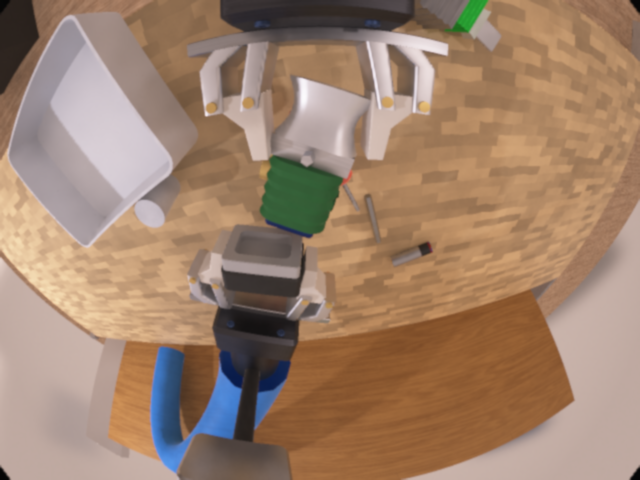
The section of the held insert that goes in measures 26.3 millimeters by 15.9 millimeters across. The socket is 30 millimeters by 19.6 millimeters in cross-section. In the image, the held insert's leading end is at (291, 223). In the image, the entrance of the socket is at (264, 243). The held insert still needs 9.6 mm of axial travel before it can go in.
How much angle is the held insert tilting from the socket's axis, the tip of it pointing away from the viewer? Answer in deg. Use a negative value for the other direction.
1
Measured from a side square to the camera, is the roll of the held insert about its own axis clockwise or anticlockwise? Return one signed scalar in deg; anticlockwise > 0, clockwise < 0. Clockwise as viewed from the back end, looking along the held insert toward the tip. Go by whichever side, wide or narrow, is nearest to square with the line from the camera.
-5
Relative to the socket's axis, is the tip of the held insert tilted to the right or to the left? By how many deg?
Left, 9°
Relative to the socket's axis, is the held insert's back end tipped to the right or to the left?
Right
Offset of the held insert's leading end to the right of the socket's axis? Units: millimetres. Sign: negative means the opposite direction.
14.1
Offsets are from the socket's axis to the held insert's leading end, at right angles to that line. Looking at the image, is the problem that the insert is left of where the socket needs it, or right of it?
It's right of it.
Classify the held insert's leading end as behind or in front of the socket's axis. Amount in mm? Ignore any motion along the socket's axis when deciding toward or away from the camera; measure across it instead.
Behind, 6.5 mm
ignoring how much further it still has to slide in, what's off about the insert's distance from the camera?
it's too far
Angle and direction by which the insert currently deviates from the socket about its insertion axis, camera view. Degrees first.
10° clockwise
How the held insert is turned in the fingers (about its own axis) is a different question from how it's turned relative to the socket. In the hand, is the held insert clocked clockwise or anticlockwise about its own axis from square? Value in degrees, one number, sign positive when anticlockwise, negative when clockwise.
-10
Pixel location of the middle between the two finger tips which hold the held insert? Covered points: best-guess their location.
(317, 150)
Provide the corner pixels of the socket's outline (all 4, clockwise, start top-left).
(241, 230), (293, 235), (290, 259), (233, 253)
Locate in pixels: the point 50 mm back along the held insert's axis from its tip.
(317, 135)
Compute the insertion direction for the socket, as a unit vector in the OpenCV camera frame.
[-0.14, 0.76, 0.63]
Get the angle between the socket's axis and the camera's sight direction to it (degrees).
49°
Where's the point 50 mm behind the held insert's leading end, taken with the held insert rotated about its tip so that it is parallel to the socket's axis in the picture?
(300, 132)
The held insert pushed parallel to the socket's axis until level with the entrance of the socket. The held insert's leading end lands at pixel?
(290, 237)
